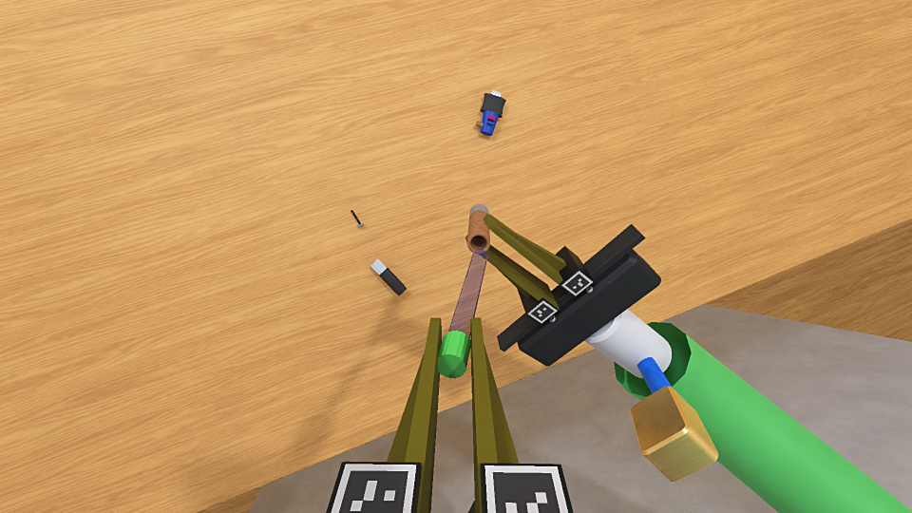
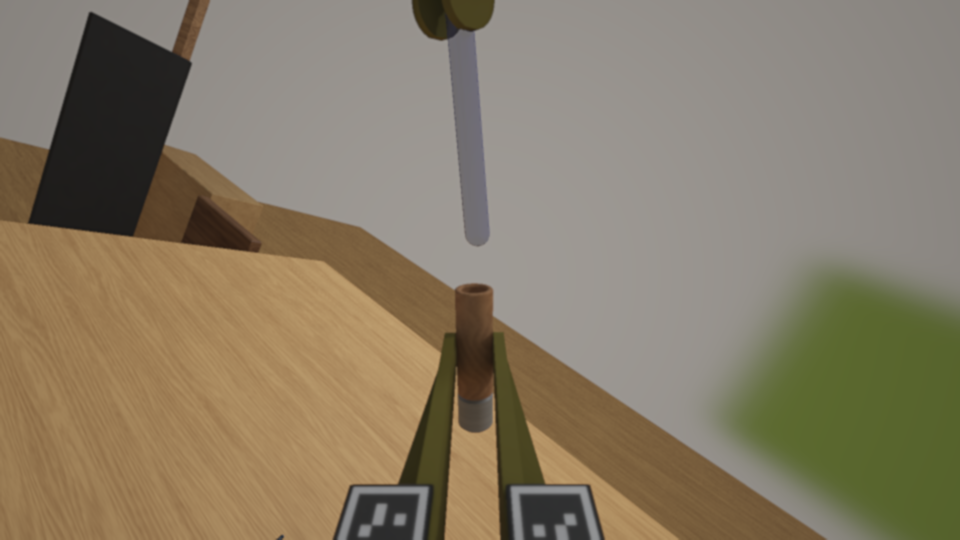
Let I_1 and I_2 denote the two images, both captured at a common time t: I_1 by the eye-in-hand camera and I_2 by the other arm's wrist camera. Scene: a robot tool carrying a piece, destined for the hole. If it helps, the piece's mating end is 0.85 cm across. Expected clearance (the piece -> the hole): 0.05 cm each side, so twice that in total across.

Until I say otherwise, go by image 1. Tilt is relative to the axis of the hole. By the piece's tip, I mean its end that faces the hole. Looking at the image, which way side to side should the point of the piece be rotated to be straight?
Left
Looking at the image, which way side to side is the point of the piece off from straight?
Right
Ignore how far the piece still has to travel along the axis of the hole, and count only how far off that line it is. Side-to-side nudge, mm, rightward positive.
-1.3 mm
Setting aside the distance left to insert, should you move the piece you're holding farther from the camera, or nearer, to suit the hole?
Farther
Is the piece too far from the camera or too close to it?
Too close to the camera, by 1.1 mm.
